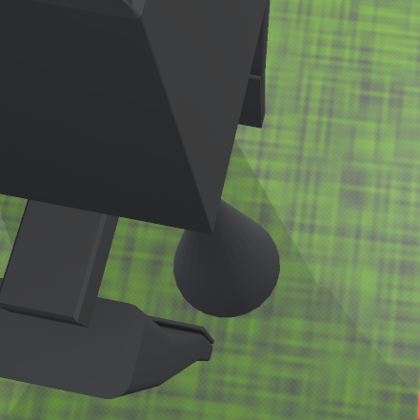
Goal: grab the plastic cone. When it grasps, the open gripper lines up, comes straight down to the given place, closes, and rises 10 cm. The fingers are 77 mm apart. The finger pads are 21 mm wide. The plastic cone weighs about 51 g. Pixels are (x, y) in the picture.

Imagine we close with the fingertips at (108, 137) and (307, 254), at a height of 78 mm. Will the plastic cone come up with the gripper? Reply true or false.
true
